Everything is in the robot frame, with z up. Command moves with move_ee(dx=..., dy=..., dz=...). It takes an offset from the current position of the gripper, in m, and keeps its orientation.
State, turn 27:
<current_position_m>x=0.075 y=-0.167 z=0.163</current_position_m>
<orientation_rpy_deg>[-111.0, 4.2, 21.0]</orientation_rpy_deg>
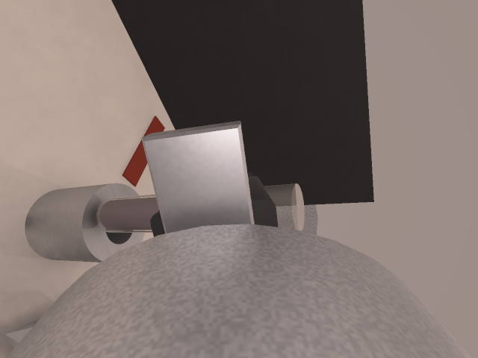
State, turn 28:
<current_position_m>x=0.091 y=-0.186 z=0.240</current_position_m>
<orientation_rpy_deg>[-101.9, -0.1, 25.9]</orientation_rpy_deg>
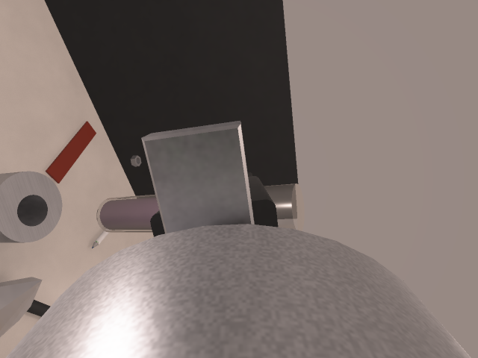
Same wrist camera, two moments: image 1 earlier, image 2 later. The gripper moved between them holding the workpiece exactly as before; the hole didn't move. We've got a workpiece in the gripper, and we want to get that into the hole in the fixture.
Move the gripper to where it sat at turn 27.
move_ee(dx=-0.016, dy=0.019, dz=-0.077)
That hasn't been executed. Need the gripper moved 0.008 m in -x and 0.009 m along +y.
move_ee(dx=-0.008, dy=0.009, dz=0.000)
